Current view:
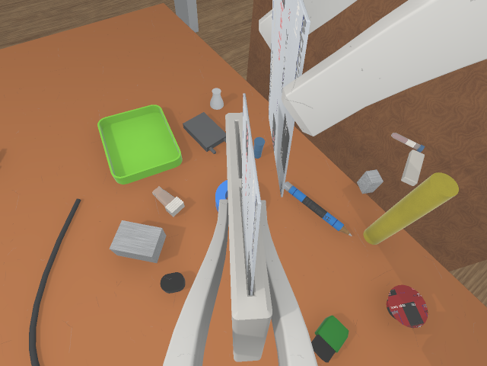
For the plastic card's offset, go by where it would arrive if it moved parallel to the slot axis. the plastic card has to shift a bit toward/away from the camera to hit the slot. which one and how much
away, 13.8 mm
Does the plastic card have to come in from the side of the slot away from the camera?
No
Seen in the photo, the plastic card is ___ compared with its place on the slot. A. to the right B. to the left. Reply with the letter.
A
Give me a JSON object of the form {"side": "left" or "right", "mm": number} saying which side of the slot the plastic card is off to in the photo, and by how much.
{"side": "right", "mm": 20.9}
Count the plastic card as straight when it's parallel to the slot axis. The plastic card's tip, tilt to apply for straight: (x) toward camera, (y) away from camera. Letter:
x
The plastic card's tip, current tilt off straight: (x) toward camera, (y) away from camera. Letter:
y
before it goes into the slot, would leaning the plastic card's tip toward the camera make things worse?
no
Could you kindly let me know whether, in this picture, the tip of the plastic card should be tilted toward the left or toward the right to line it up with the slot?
The tip should be tilted toward the left.
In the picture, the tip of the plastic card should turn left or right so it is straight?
left
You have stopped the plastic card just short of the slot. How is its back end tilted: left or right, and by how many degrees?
Left, 2.9°
